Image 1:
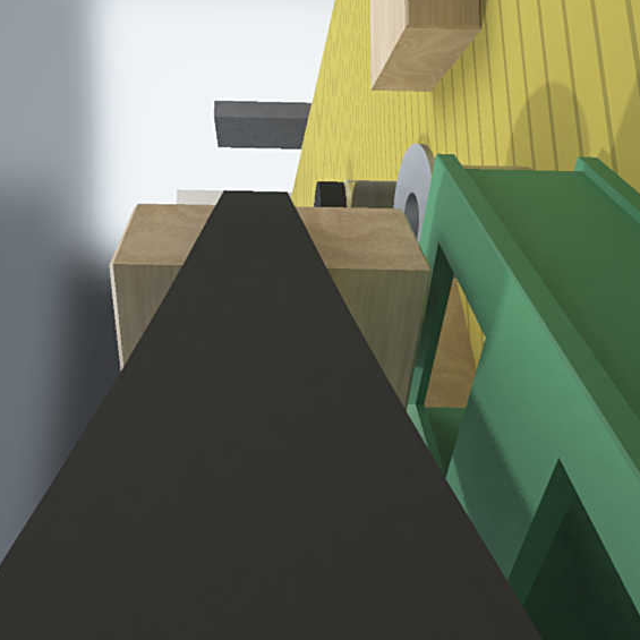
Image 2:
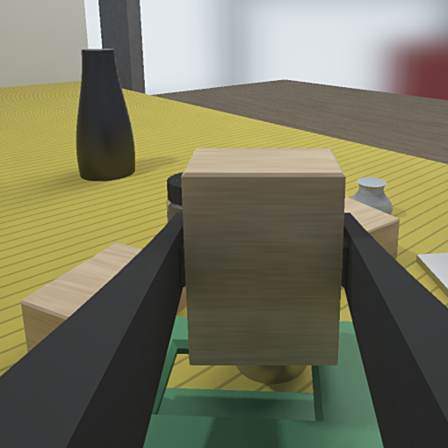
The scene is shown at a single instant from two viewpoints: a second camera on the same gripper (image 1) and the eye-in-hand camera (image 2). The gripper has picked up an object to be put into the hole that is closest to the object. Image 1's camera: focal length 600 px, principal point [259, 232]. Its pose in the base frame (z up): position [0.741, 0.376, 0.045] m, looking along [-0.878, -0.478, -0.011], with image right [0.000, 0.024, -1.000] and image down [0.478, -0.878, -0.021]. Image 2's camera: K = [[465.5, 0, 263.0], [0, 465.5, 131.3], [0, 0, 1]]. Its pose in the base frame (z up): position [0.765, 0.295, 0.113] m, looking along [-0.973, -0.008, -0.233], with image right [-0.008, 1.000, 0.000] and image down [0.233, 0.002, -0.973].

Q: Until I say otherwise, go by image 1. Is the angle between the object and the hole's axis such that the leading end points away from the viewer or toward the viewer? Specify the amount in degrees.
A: 0°
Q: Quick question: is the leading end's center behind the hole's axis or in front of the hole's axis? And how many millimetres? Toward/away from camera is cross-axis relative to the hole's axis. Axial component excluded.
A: 2 mm behind
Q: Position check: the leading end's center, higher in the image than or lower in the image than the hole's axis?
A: higher
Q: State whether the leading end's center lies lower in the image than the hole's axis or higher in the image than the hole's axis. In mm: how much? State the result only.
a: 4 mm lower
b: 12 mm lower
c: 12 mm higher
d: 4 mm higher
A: c
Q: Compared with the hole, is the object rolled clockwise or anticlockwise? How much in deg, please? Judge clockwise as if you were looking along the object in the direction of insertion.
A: 3° anticlockwise
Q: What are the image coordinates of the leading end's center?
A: [403, 323]
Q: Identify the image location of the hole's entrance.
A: [437, 377]
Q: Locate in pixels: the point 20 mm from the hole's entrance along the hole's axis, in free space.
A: [346, 375]
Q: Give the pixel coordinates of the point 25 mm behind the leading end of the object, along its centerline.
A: [293, 321]
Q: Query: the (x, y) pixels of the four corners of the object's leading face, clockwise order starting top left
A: [405, 214], [432, 272], [402, 434], [382, 361]
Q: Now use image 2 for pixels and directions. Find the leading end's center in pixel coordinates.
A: [263, 338]
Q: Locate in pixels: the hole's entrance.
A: [239, 375]
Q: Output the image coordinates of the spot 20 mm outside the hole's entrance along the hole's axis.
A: [238, 319]
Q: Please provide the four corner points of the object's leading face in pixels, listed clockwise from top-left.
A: [203, 315], [323, 315], [334, 365], [193, 365]
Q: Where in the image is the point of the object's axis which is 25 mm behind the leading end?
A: [263, 270]
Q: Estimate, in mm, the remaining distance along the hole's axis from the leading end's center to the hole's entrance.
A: 6 mm
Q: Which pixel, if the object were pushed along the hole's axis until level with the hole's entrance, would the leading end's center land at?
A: [263, 355]
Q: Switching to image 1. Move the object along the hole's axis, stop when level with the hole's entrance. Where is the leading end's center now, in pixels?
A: [431, 324]
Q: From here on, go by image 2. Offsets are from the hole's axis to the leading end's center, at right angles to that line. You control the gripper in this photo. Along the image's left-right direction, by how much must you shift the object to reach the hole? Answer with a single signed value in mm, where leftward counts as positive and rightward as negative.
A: +8 mm
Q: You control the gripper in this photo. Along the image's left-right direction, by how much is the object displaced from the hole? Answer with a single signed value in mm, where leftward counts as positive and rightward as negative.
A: -8 mm
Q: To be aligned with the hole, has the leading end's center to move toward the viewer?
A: yes
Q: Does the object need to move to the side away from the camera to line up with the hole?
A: No
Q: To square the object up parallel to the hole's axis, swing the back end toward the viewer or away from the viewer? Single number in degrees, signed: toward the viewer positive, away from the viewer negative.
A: 0
